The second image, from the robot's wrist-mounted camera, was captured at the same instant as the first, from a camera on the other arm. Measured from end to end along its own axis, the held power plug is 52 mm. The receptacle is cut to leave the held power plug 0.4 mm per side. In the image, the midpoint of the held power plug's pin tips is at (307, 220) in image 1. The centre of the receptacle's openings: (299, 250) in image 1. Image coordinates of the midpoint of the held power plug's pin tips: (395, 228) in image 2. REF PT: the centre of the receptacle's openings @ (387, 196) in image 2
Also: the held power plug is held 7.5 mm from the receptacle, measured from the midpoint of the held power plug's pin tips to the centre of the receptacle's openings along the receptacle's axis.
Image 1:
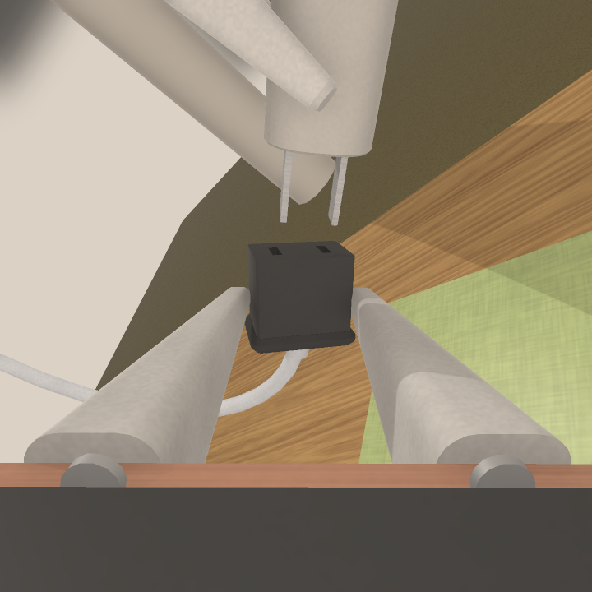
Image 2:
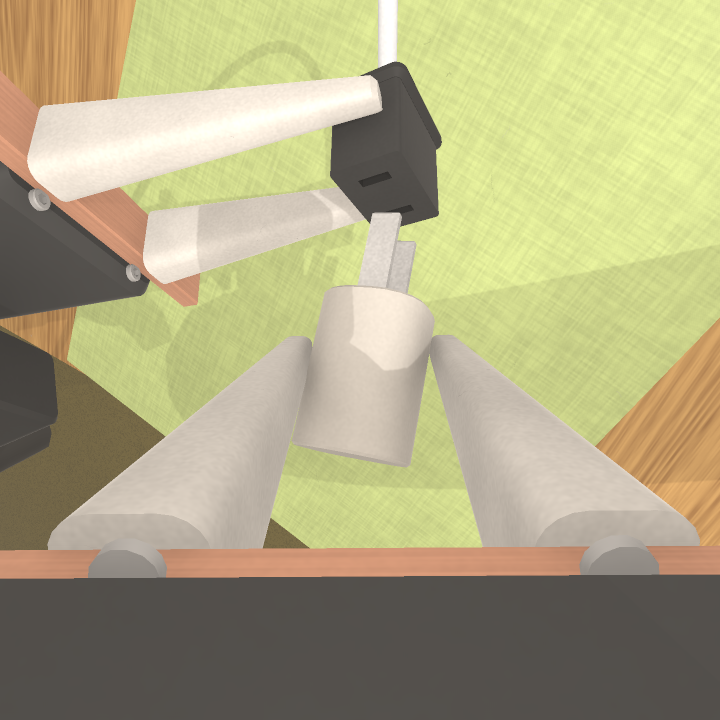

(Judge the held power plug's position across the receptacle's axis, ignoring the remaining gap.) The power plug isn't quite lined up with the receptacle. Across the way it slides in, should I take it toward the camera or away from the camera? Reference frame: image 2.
toward
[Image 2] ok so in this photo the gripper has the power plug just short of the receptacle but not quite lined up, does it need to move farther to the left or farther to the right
farther to the left
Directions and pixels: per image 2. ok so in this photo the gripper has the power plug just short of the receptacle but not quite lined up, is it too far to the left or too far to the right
too far to the right
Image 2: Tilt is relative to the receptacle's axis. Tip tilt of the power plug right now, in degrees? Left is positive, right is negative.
-11°
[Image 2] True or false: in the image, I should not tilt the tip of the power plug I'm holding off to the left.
False
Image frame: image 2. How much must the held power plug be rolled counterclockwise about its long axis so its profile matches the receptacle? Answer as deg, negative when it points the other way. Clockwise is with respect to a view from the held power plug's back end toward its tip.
8
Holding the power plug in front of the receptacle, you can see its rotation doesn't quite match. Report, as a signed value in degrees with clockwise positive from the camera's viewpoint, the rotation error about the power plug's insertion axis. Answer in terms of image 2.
+8 degrees
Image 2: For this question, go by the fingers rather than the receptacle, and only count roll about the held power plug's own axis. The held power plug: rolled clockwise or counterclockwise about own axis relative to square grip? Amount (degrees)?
counterclockwise, 19°
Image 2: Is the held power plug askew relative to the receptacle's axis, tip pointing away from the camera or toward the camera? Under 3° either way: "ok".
toward
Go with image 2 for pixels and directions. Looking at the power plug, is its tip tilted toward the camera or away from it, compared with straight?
toward
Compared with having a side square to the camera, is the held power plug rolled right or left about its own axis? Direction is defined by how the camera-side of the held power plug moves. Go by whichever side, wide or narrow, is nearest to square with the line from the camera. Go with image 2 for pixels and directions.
left
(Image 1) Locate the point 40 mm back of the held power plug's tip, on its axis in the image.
(328, 36)
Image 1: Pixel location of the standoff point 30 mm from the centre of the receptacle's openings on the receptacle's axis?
(301, 124)
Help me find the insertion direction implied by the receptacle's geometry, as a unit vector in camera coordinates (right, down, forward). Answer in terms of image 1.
[-0.02, 0.94, 0.35]
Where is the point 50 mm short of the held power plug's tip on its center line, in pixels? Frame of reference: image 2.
(352, 448)
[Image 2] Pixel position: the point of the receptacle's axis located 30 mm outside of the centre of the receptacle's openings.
(387, 315)
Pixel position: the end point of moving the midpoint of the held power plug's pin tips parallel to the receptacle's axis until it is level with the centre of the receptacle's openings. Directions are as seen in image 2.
(395, 200)
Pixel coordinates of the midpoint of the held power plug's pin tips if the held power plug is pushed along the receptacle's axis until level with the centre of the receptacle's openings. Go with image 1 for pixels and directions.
(307, 248)
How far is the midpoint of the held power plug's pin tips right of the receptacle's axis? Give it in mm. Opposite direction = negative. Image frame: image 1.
2.0
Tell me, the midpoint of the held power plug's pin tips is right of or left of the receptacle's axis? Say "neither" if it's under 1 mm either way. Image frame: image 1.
right
